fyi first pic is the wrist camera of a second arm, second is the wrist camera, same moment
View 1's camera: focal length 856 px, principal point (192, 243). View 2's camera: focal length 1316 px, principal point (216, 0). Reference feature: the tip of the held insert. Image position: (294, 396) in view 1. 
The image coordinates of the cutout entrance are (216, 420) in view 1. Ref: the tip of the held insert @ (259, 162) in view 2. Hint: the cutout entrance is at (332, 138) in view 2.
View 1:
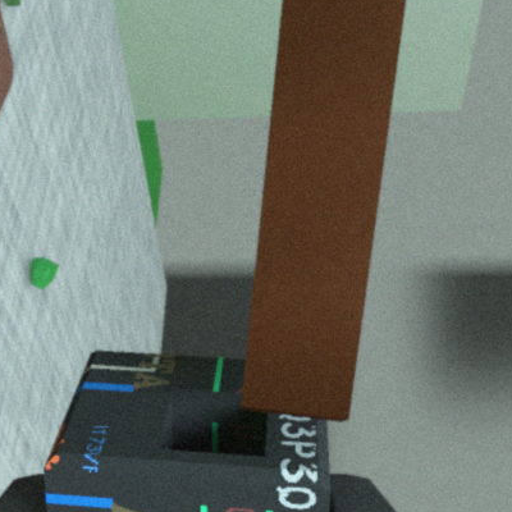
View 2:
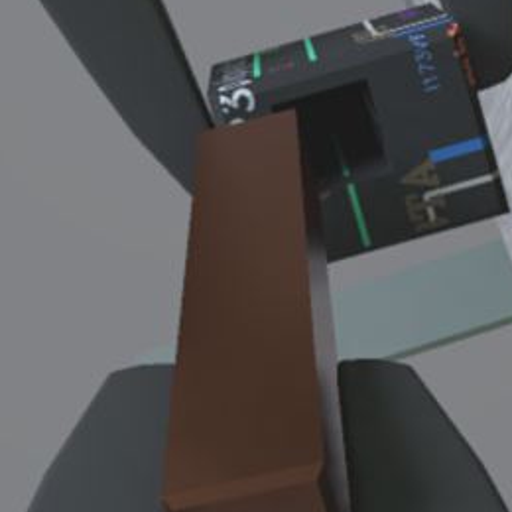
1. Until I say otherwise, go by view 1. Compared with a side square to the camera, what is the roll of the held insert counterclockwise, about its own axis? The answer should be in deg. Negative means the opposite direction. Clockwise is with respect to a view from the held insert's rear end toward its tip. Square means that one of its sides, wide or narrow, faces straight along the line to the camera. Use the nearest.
+2
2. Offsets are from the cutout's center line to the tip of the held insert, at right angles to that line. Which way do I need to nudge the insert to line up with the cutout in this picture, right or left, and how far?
Left, 11.8 mm
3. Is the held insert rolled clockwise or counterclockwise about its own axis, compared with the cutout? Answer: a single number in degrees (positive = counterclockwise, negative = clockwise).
-1
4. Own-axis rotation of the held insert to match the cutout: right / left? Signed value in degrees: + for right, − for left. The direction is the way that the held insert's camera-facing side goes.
+1
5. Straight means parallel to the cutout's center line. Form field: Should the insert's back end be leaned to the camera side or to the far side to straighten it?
The back end should be leaned 10° to the camera side.
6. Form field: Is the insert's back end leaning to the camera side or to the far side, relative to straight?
The back end leans 10° to the far side.
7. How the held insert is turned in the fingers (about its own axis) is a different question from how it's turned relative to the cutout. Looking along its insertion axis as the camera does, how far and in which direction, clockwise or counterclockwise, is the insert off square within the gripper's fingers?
It's 13° counterclockwise off square in the fingers.
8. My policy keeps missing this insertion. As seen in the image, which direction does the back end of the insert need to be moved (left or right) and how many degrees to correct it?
Left, 3 degrees
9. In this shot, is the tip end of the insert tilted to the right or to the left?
It's tilted to the left.
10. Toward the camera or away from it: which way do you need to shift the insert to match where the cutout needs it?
Away
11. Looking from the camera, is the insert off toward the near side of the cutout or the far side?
Near side
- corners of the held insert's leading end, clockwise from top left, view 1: (252, 374), (337, 384), (340, 422), (247, 410)
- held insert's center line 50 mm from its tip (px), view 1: (334, 59)
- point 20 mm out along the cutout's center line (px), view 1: (217, 308)
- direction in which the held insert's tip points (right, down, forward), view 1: [-0.08, 0.96, 0.25]
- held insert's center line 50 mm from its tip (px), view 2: (261, 333)
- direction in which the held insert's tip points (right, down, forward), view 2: [0.03, -0.29, 0.96]
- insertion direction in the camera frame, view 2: [0.02, -0.10, 0.99]
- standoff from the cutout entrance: 6.0 mm
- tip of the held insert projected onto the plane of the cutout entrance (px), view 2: (259, 154)
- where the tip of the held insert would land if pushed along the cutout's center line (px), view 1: (292, 429)
